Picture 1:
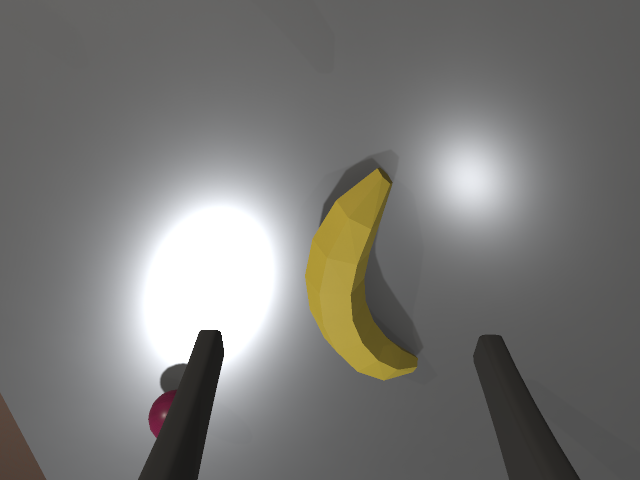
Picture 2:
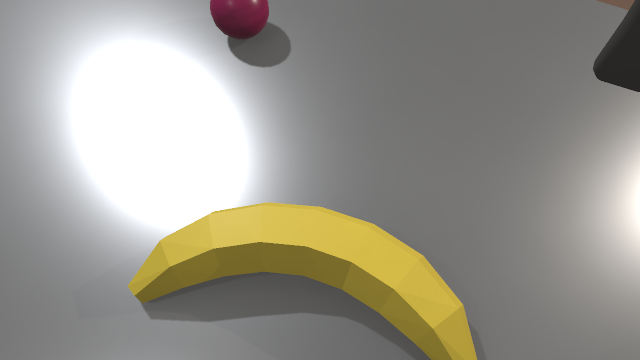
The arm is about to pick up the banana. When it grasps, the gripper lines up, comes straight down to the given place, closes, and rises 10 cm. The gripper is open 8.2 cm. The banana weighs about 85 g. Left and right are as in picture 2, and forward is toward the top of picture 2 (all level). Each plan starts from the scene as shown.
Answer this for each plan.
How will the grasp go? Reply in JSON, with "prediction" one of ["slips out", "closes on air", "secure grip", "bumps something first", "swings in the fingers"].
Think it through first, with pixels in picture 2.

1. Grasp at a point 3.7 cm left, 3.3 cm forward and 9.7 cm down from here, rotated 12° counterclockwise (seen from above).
Open fingertips: [349, 330] and [386, 164]
Their height above the table: 1.0 cm
Way in: clear.
The fingers overlap it by 1.9 cm from their tips.
Width at the pads: 3.4 cm
Once gripped, the pads press on it about 5° from head-on.
Weight: about 85 g
Center of mass: [308, 260], 2.3 cm horizontally from the middle of where it's gripped
The pads can hold that.
Answer: {"prediction": "secure grip"}

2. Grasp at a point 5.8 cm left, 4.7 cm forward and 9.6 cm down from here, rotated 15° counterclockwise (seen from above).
Open fingertips: [304, 296] and [339, 139]
Their height above the table: 1.1 cm
Way in: clear.
The fingers overlap it by 1.8 cm from their tips.
Width at the pads: 3.3 cm
Once gripped, the pads press on it head-on.
Weight: about 85 g
Center of mass: [308, 260], 1.0 cm horizontally from the middle of where it's gripped
The pads can hold that.
Answer: {"prediction": "secure grip"}
